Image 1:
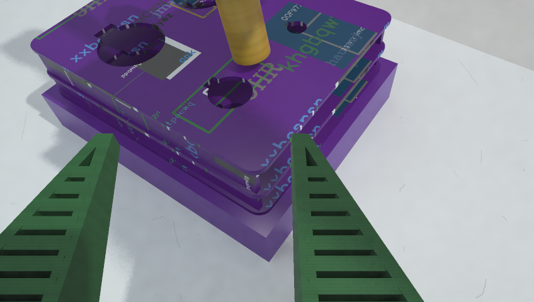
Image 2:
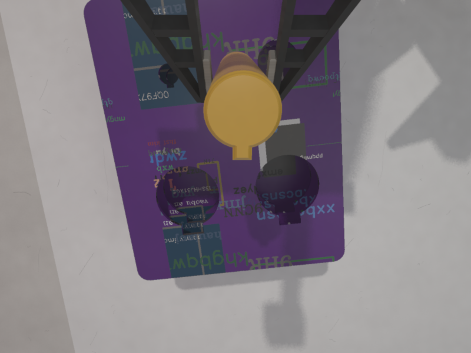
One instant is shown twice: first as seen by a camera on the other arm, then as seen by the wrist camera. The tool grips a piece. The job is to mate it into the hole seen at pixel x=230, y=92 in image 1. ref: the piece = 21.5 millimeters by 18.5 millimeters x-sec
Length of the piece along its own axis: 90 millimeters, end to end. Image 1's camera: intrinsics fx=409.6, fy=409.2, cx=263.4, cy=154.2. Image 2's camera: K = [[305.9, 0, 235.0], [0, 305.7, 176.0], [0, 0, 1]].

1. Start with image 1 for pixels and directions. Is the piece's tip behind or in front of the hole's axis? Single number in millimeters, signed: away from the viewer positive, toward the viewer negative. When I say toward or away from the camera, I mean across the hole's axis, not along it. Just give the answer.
18
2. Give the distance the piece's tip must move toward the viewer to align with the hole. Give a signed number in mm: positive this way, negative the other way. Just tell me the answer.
18
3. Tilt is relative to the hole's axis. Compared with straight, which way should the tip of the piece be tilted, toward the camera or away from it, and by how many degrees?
Away from the camera, 8°
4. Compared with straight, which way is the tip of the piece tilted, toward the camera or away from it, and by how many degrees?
Toward the camera, 8°
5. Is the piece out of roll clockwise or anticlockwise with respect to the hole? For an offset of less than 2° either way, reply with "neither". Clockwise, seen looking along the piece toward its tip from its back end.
clockwise
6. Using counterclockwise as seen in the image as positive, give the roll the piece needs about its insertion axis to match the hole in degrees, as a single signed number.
6
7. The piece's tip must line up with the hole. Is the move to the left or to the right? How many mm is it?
left, 12 mm
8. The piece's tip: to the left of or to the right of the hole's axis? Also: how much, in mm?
right, 12 mm
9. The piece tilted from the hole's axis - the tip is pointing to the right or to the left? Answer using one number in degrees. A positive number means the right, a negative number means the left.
7
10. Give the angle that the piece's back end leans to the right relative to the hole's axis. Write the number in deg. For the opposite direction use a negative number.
-7
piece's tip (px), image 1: (251, 55)
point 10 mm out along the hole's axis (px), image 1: (227, 75)
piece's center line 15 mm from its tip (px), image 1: (244, 27)
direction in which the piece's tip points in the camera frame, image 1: [0.20, 0.68, 0.71]
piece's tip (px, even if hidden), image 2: (236, 71)
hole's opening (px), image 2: (278, 61)
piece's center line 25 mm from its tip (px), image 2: (237, 77)
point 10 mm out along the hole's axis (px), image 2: (281, 58)
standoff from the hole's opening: 5 mm
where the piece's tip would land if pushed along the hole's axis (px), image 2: (236, 72)
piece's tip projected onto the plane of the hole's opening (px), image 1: (252, 63)
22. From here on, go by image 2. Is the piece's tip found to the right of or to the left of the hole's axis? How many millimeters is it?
left, 21 mm
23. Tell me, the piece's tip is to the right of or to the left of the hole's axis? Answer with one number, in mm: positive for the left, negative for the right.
21
